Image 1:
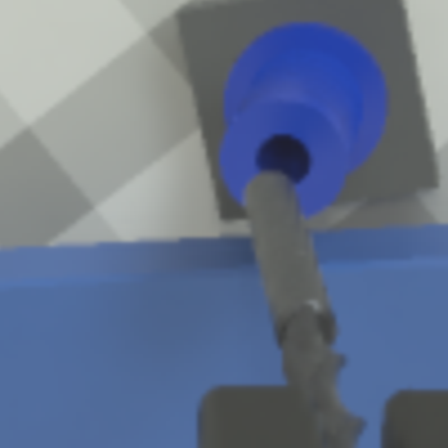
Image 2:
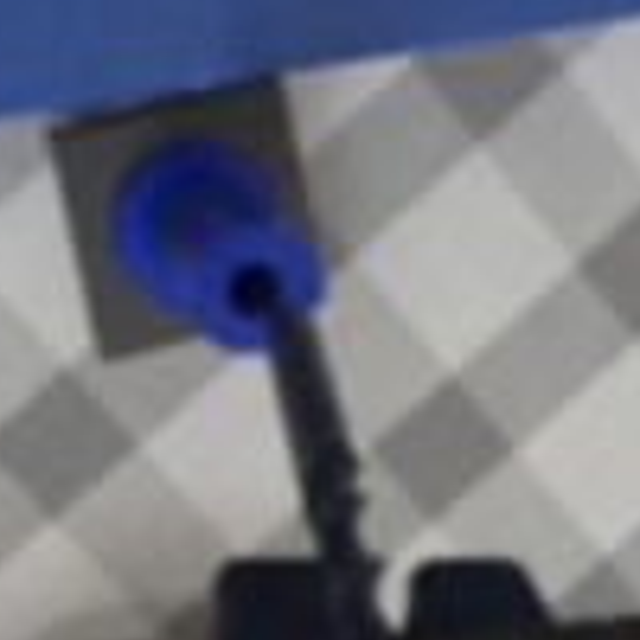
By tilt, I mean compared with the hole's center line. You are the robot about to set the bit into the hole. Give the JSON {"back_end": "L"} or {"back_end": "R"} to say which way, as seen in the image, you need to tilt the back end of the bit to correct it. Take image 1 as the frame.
{"back_end": "L"}
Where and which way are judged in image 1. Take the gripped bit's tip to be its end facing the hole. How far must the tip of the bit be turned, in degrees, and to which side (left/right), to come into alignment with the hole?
10 degrees, right
